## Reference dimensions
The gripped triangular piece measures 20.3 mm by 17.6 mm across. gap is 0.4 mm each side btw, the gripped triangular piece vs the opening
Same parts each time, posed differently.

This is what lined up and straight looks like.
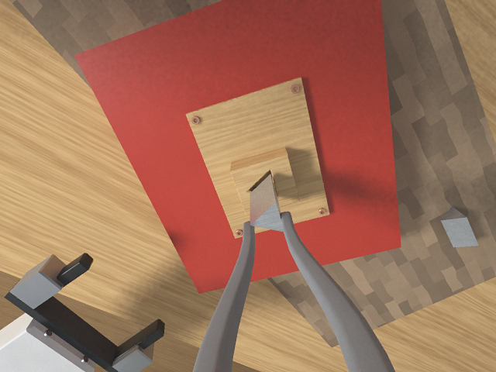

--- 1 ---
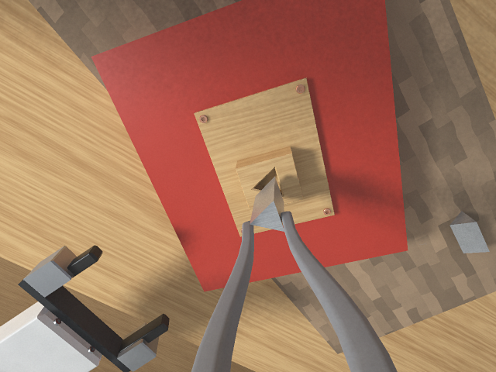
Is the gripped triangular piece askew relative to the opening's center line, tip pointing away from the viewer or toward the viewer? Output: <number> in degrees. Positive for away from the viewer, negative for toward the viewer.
+2
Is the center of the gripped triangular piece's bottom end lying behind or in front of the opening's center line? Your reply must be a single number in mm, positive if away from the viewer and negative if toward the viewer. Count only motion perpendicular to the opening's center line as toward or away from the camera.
+1.9
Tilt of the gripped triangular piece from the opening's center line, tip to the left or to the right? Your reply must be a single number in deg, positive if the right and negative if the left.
+3
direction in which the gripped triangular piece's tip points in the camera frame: [0.11, -0.37, 0.92]

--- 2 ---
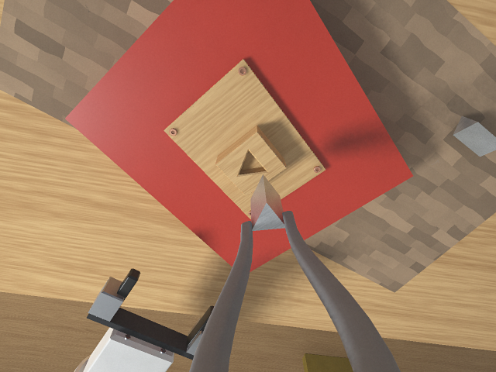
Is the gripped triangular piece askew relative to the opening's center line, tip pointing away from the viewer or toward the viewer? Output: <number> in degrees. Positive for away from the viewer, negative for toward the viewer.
+3
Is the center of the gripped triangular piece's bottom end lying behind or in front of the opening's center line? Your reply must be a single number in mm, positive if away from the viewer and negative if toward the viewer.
+6.2
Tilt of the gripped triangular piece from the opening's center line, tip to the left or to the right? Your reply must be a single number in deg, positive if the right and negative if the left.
0
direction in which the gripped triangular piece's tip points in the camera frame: [0.00, -0.43, 0.90]

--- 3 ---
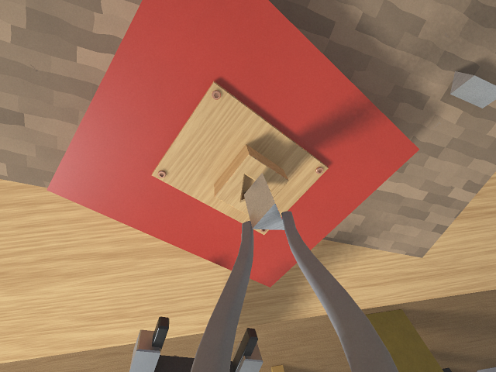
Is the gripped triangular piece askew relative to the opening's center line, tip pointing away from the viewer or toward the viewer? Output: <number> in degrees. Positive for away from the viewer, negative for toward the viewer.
+3
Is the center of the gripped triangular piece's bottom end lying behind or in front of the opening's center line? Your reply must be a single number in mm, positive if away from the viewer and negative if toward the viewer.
-4.2
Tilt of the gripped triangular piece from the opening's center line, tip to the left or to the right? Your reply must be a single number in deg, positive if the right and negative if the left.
-1
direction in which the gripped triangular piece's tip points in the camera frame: [-0.13, -0.46, 0.88]

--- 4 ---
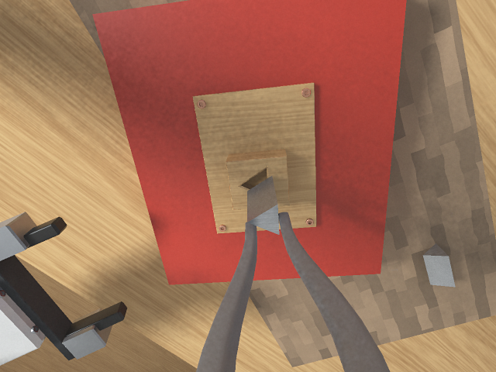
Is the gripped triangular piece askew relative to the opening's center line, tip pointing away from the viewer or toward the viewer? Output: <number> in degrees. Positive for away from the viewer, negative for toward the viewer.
-3
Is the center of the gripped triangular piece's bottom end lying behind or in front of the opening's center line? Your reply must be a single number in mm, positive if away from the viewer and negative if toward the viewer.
+3.4
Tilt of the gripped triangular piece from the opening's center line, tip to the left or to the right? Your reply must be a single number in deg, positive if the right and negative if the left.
-3
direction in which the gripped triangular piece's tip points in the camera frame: [0.00, -0.43, 0.90]

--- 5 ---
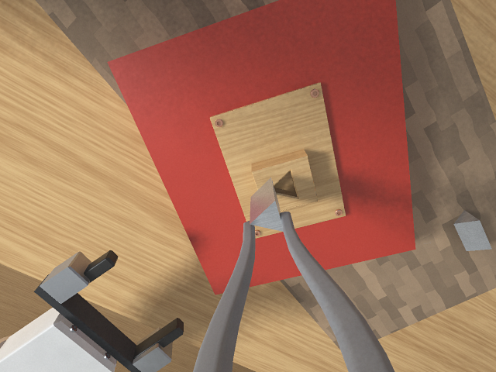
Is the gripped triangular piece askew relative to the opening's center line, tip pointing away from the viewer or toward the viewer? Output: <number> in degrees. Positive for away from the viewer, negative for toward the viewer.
+3
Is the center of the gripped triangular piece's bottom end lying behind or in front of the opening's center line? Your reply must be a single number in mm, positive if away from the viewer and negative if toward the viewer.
-3.3
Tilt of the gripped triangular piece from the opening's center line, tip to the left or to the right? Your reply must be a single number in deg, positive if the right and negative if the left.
0
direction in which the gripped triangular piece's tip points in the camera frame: [0.02, -0.36, 0.93]
